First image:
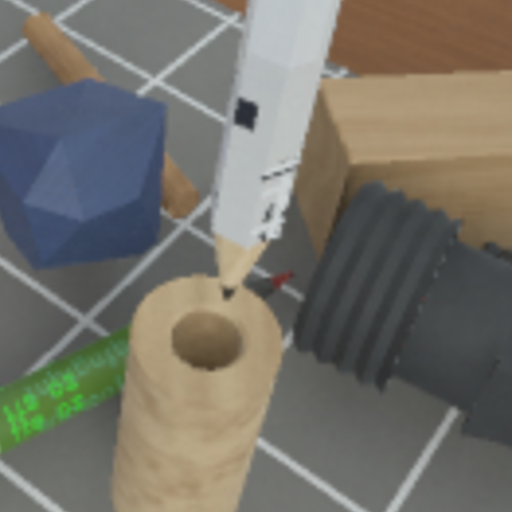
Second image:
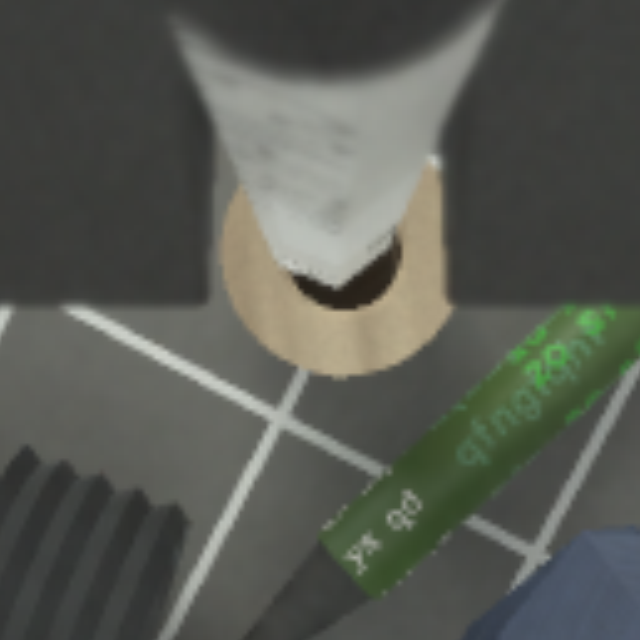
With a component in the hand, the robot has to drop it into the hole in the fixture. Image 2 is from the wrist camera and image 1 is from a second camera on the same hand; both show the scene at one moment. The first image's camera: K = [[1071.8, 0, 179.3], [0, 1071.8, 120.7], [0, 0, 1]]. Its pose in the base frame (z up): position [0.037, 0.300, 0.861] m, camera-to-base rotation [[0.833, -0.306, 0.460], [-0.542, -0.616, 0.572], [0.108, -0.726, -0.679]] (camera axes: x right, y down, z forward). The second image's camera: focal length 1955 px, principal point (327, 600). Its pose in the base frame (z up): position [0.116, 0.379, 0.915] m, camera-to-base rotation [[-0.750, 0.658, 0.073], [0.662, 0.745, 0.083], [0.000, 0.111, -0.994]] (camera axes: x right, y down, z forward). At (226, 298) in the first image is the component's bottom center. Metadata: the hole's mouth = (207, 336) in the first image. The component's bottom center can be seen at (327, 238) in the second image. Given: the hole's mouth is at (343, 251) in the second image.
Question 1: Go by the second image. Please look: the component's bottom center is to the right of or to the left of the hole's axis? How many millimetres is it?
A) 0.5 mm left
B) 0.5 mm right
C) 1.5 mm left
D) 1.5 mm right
C

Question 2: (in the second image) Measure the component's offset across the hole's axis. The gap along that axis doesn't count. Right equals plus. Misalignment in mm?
-1.5 mm

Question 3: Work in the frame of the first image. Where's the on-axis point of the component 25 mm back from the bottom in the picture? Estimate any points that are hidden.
(253, 180)

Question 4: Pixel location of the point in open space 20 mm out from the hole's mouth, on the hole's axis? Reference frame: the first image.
(225, 252)

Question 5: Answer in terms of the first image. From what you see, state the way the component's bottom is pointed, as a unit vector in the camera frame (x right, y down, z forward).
[-0.11, 0.73, 0.68]

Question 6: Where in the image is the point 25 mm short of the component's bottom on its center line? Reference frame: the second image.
(327, 215)

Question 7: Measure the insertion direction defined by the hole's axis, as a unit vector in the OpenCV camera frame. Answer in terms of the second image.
[0.00, -0.11, 0.99]

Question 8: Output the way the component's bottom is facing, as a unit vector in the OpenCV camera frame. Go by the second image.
[0.00, -0.11, 0.99]

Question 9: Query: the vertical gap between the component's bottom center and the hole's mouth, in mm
10.6

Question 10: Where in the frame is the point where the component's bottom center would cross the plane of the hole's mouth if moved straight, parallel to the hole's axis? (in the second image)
(327, 246)

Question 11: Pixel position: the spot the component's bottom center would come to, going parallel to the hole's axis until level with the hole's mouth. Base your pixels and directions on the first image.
(216, 340)

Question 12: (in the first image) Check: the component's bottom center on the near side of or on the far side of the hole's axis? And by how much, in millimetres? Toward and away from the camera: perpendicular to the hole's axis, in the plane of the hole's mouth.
0.3 mm to the near side

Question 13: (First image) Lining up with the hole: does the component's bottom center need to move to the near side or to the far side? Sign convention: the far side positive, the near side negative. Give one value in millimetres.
0.3
